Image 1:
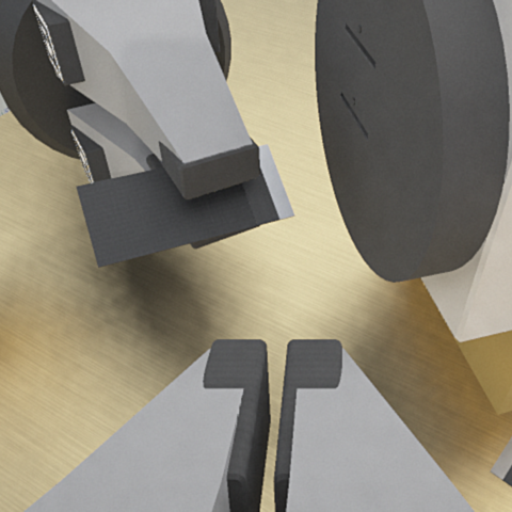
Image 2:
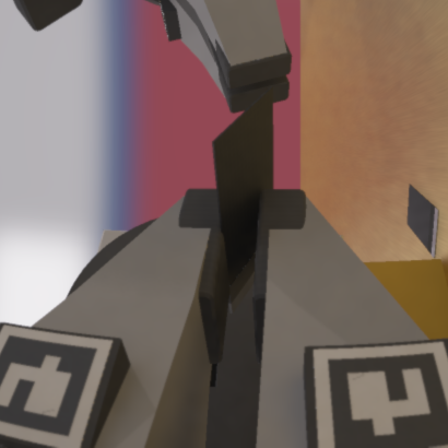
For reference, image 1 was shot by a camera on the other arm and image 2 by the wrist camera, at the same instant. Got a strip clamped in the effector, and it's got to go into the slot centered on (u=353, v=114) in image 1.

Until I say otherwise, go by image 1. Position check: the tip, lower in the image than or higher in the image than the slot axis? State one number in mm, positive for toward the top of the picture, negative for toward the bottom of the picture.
-13.9
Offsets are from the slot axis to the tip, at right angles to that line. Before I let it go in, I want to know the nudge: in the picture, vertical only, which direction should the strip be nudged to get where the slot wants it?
Up
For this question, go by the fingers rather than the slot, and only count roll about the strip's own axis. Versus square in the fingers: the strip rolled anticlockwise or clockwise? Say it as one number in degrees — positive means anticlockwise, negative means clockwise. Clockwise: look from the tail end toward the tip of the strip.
-26
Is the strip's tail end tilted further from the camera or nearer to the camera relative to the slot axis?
nearer
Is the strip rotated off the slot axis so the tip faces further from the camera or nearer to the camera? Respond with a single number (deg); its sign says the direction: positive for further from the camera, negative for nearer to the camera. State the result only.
6
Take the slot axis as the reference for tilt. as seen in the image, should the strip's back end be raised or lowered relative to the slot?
it should be raised.
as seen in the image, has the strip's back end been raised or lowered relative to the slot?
it's been lowered.
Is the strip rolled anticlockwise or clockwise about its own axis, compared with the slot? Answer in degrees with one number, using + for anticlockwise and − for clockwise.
-26
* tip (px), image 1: (280, 179)
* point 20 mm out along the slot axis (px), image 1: (278, 124)
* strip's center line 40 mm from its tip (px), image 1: (121, 217)
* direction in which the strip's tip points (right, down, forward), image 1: [0.91, -0.27, 0.31]
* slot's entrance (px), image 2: (215, 348)
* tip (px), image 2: (253, 282)
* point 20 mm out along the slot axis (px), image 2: (205, 315)
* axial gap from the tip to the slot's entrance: 21.7 mm
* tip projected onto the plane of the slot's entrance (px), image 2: (257, 322)
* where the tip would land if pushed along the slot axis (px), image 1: (360, 167)
